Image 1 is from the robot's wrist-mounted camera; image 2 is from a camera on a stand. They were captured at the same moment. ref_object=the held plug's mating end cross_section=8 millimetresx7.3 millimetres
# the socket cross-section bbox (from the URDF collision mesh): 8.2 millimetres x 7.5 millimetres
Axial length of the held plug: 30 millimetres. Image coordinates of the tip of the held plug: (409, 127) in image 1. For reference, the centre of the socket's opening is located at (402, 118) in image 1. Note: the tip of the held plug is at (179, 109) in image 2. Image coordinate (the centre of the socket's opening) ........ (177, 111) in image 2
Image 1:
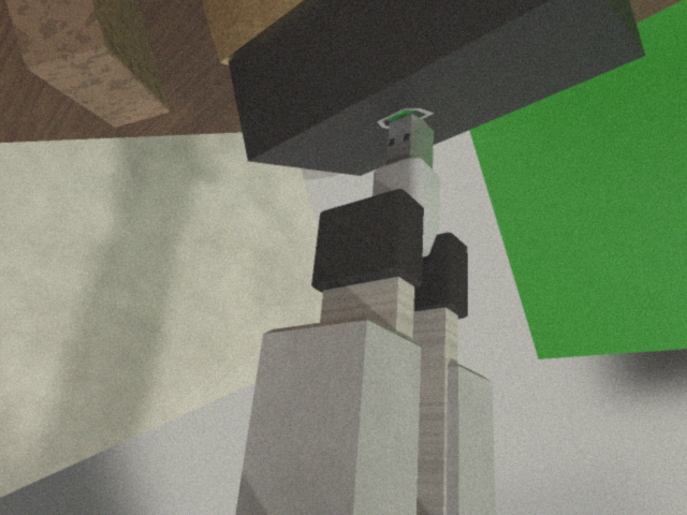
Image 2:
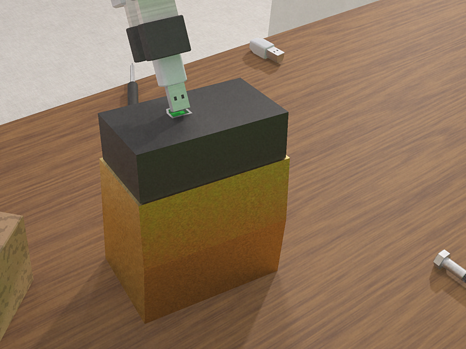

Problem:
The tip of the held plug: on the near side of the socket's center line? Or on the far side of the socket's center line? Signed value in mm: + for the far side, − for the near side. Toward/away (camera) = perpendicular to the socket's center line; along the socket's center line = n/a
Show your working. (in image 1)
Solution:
Image 1: tip at (409, 127), socket at (402, 118)
Image 2: tip at (179, 109), socket at (177, 111)
Let g be the gap along the axis, d the offset away from image 1's camera, and s the offset to the right in image 1
s ≈ 0.9 mm
In image 1 it looks 2.1 mm out along the axis: 0.94 g + 0.33 d = 2.1
In image 2 it looks 0.8 mm out along the axis: 0.89 g - 0.46 d - 0.02 s = 0.8
Solving: g = 1.7 mm, d = 1.5 mm
=> 1.5
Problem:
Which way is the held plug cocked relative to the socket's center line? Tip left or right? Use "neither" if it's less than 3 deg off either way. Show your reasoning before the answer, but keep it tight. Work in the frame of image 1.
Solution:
Tip at (409, 127)
10 mm back along its center line: (407, 165)
If it were straight, that would be at (419, 171)
The difference has a component of 10.4 px left
At about 4.77 px/mm, that's 10.4 / 4.77 = 2.2 mm
Its tail end leans asin(2.2 / 10) = 13° that way, so its tip points right
=> right
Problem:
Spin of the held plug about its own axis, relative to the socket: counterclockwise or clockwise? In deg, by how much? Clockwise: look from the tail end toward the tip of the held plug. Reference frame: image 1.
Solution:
clockwise, 4 deg
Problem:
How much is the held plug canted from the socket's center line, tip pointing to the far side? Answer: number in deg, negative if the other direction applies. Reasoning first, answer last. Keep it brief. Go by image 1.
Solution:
If it were straight, the held plug would be seen about 72° from end-on
It's seen about 52° from end-on
Its tail end leans 72 - 52 = 20° to the near side, so its tip points to the far side
=> 20
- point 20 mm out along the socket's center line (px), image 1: (423, 208)
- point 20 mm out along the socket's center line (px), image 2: (175, 71)
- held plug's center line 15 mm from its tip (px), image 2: (171, 77)
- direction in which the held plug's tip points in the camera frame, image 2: [0.22, 0.95, 0.22]
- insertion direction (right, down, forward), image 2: [-0.01, 0.84, 0.55]
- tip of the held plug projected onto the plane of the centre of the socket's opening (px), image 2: (179, 113)
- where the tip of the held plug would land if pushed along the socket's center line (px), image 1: (407, 119)
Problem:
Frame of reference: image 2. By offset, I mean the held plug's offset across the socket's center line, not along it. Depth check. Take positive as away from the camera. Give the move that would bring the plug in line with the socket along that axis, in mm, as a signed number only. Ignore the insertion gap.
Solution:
+1.5
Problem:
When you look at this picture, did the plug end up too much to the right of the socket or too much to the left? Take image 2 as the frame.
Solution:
right
